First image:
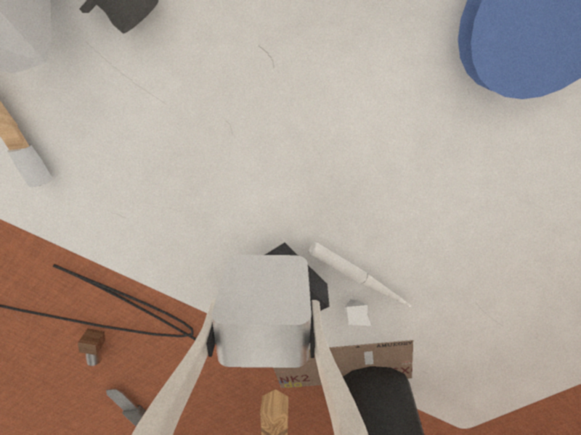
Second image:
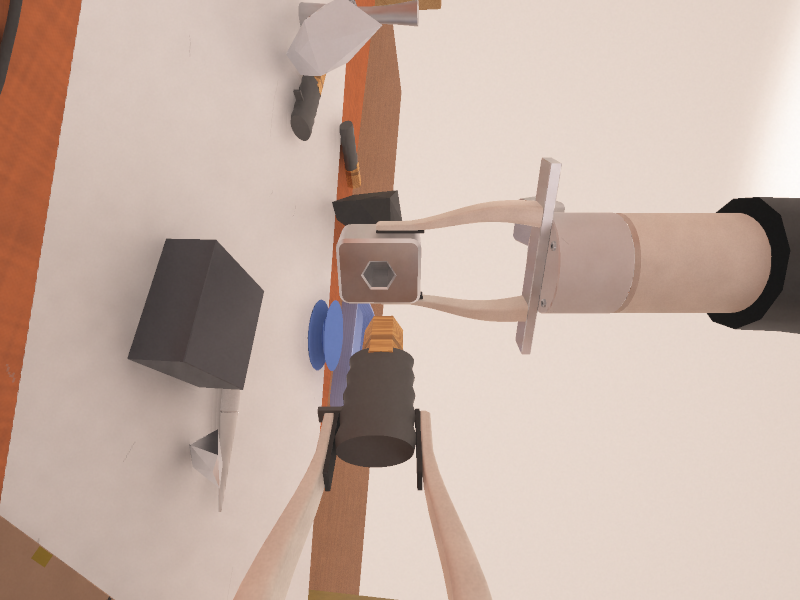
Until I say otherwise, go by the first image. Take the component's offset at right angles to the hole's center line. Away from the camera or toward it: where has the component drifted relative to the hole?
Toward it
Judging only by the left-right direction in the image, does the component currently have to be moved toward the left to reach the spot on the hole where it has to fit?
Yes
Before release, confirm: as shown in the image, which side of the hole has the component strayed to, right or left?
Right
